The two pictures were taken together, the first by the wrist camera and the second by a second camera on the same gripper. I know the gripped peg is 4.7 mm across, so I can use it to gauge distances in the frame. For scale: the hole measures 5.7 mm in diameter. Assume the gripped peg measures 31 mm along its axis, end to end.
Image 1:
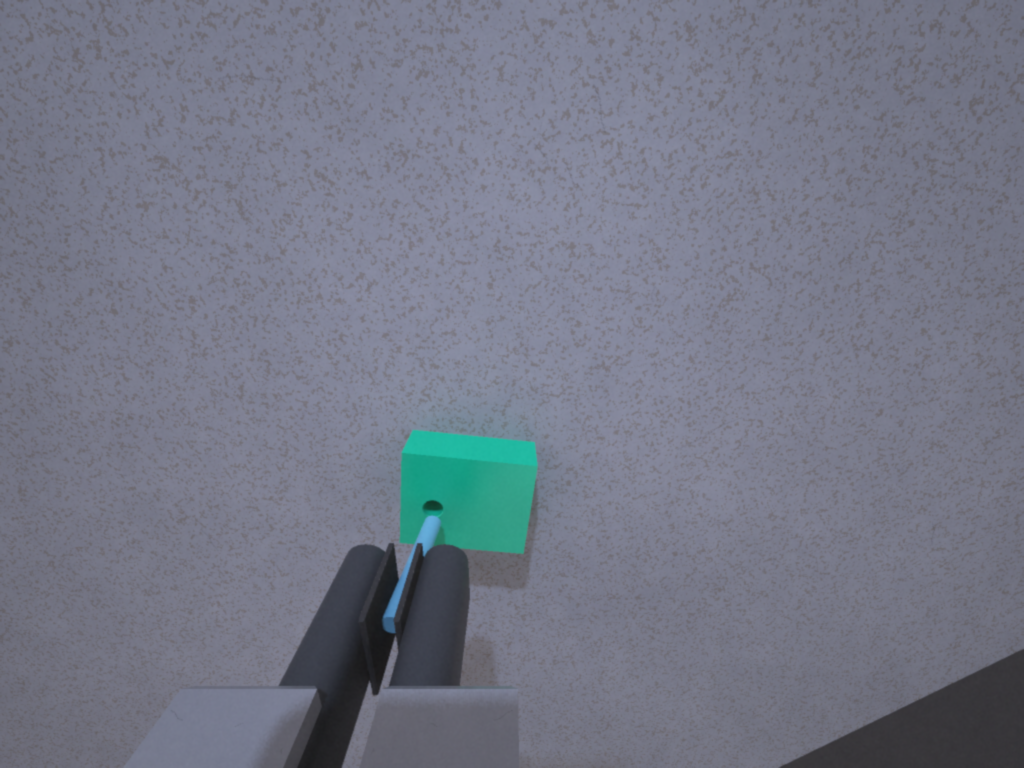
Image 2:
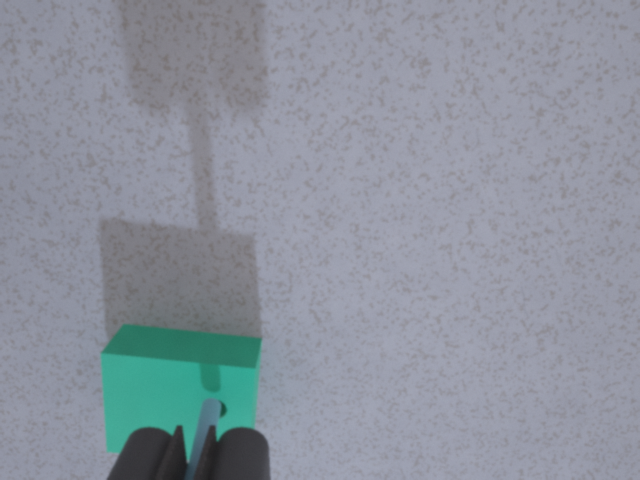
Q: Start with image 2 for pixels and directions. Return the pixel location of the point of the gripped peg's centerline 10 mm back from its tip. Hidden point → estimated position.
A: (205, 436)
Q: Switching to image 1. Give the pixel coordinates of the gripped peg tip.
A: (433, 522)
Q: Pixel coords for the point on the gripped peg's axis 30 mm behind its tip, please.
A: (393, 620)
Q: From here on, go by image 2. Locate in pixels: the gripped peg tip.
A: (211, 405)
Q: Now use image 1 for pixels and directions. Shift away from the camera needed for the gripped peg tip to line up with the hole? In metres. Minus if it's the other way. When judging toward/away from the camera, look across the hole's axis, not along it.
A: -0.0027
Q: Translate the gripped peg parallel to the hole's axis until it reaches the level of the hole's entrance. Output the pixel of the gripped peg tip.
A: (434, 517)
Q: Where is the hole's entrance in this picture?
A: (432, 509)
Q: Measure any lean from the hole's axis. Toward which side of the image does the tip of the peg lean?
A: Right
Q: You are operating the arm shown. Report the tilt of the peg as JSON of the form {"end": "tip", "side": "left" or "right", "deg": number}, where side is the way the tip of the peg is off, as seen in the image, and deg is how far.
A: {"end": "tip", "side": "right", "deg": 5}
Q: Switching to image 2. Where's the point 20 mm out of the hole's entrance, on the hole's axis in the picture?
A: (193, 476)
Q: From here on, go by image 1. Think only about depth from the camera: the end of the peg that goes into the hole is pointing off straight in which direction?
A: Toward the camera
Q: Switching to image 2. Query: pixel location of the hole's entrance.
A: (215, 409)
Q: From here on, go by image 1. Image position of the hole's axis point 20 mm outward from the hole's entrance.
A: (417, 564)
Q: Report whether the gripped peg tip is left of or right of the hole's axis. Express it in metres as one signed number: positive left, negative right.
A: -0.0010
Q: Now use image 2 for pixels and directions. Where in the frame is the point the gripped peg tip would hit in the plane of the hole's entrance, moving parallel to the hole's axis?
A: (213, 399)
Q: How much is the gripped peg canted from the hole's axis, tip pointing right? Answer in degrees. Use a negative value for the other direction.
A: -5
